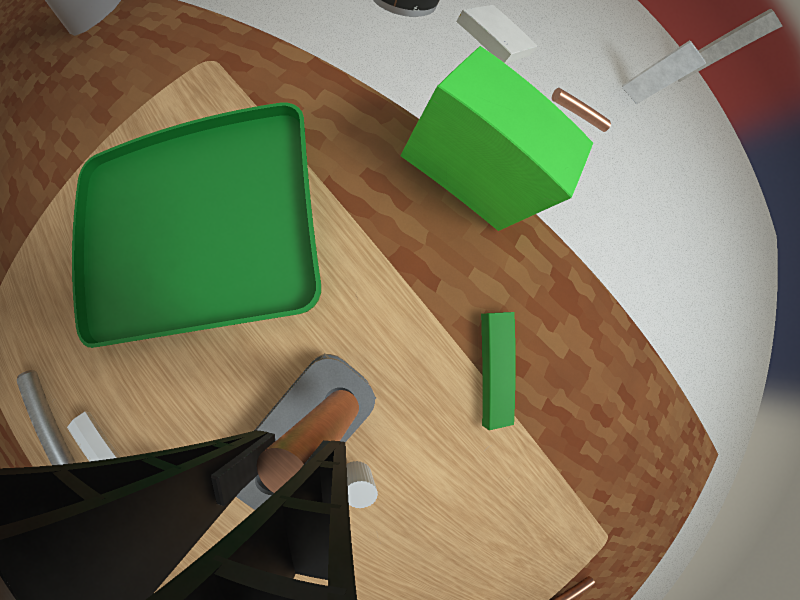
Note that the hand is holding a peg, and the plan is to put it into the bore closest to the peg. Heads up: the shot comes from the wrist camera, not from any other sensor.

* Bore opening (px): [340, 402]
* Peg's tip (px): [342, 406]
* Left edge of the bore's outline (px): [324, 404]
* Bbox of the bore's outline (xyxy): [324, 387, 355, 417]
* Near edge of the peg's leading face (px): [340, 390]
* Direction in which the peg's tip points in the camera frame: [0.07, 0.04, 1.00]
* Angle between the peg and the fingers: 0°
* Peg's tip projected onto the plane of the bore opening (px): [340, 391]

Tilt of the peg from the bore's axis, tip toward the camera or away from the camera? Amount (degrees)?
2° away

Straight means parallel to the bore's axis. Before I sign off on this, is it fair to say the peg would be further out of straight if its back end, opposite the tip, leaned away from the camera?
No

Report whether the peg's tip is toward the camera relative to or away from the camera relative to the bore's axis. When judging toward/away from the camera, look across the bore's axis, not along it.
Toward

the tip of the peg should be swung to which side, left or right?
left

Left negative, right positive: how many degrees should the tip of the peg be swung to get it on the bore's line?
-17°
